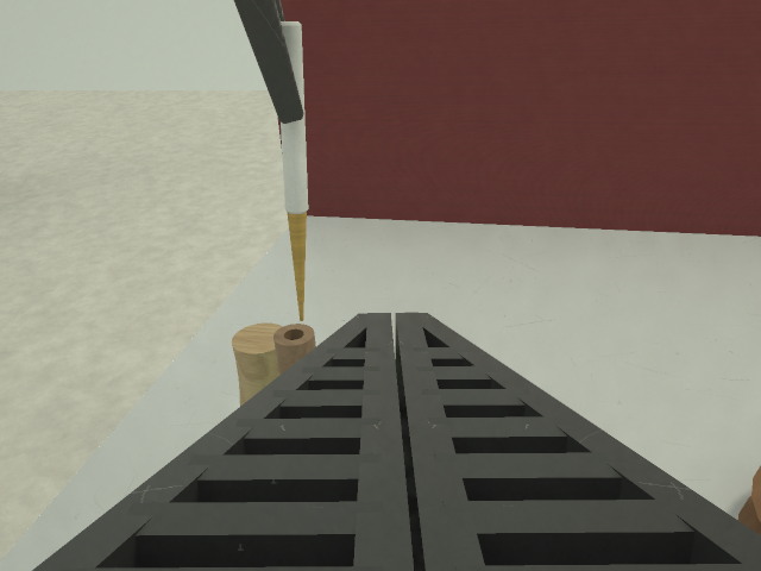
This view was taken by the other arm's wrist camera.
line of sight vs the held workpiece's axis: 64°
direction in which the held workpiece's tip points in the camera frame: [-0.01, 0.92, 0.40]
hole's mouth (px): (293, 334)
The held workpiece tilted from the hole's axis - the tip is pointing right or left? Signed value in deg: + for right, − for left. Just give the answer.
-4
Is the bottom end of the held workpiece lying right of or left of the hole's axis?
right
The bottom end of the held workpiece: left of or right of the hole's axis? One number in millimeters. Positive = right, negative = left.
4
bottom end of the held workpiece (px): (301, 320)
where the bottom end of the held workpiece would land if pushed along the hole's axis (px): (303, 333)
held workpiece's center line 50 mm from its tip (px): (296, 200)
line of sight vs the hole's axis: 58°
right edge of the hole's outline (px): (303, 333)
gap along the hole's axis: 6 mm
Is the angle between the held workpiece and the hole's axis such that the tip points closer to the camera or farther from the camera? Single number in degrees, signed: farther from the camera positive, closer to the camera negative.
-4
